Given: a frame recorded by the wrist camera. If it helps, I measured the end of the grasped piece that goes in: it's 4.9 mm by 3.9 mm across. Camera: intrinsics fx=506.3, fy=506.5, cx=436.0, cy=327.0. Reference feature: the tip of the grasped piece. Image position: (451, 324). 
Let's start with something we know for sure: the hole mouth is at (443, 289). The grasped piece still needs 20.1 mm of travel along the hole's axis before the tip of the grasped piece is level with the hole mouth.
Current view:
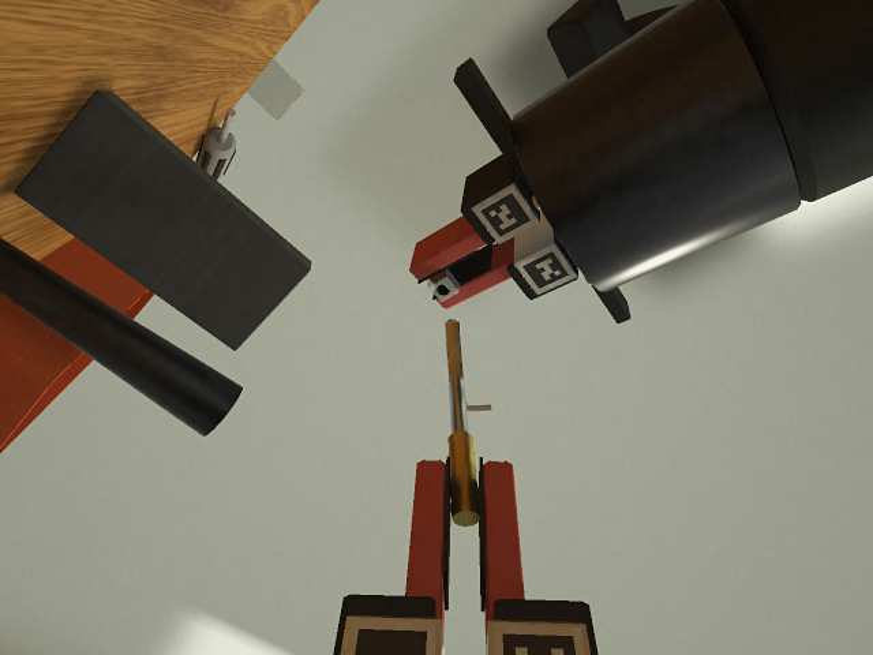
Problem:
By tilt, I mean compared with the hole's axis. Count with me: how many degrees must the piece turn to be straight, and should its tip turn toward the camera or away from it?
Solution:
2 degrees, toward the camera.

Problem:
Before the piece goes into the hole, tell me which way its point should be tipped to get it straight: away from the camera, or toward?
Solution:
Toward

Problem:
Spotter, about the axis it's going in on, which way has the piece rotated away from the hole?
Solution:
Clockwise

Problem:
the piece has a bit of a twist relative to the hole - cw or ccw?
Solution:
cw

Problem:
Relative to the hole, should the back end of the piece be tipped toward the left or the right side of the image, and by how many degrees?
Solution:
Toward the left side, 3 degrees

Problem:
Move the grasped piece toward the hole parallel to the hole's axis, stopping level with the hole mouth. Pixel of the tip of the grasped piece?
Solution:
(452, 290)
